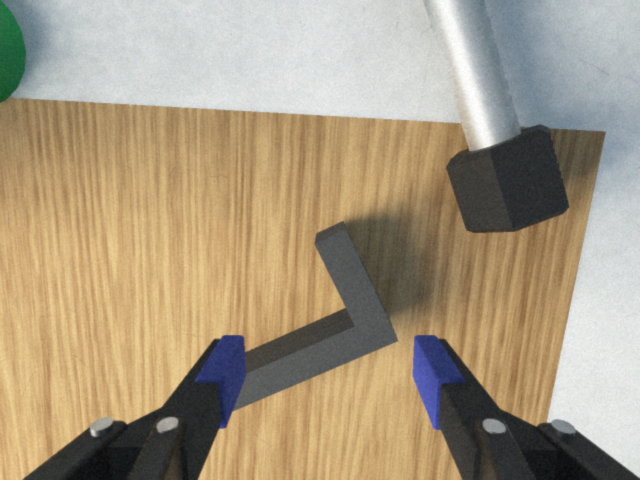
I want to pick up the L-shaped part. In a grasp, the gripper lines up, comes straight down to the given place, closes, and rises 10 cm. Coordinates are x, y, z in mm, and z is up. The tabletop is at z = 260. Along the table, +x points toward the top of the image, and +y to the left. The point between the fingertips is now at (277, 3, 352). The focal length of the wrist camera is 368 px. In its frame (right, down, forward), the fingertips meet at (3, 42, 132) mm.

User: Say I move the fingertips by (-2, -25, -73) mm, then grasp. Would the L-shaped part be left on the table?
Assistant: No.
